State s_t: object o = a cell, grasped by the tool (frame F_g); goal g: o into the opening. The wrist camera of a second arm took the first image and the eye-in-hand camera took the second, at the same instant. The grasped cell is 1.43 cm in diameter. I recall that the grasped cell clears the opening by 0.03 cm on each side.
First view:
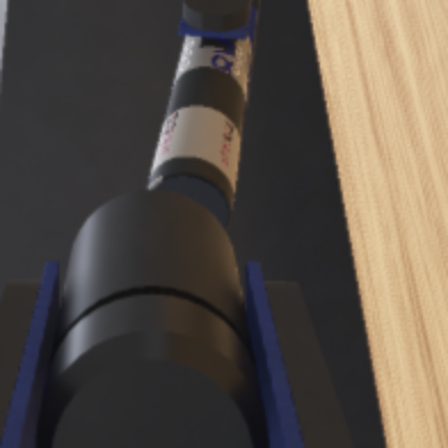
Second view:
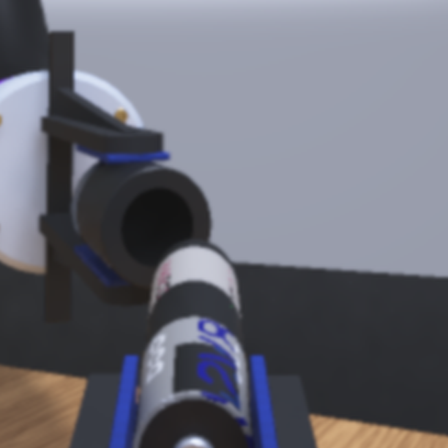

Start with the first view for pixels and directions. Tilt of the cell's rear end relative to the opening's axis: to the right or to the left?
right
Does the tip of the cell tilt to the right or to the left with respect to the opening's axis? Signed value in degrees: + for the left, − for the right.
10.4
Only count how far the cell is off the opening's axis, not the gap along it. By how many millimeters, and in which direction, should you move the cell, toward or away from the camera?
1.0 mm toward the camera
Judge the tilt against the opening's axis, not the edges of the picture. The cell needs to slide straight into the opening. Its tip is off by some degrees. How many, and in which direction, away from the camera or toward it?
17.4 degrees, away from the camera.
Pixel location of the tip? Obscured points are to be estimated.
(187, 209)
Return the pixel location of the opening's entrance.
(152, 271)
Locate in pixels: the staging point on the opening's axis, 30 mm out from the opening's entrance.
(152, 184)
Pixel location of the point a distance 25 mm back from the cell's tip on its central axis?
(205, 116)
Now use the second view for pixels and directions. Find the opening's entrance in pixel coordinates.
(157, 227)
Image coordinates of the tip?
(194, 280)
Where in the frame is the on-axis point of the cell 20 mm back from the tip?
(194, 334)
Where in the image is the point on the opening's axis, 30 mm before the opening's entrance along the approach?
(204, 254)
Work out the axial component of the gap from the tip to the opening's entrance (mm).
21.7
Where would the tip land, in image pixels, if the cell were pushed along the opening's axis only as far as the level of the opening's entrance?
(161, 257)
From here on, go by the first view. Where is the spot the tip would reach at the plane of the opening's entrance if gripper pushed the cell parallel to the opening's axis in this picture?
(193, 277)
